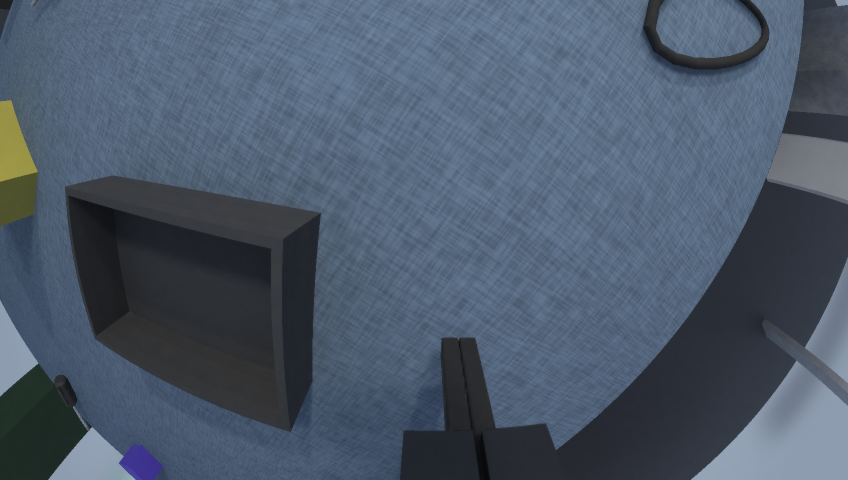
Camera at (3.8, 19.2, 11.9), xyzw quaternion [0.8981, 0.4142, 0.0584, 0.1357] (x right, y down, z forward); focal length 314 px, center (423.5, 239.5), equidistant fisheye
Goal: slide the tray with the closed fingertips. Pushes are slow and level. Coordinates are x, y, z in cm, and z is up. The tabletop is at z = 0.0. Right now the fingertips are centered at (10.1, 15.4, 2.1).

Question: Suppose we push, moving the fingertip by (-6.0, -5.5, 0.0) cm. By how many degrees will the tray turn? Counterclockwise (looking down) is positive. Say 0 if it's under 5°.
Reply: 0

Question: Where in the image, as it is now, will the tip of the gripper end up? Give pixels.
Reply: (257, 315)

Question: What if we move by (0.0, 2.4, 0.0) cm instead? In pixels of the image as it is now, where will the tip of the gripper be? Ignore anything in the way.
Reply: (509, 309)

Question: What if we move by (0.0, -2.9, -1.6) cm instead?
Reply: (404, 357)

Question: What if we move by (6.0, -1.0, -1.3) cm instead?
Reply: (510, 407)
